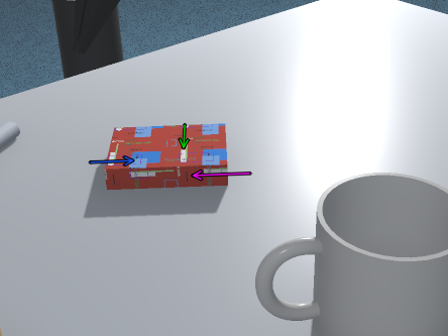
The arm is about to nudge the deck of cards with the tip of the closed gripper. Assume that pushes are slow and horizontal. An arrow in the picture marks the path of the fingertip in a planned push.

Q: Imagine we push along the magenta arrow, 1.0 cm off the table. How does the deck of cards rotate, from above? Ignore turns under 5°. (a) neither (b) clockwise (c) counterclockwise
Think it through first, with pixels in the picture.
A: The push goes from (250, 173) to (193, 175).
In the picture, it goes mostly left.
The center of mass is at (168, 155).
The push's line passes below the center of mass.
Pushing left, below the center of mass, turns it clockwise.
Answer: b
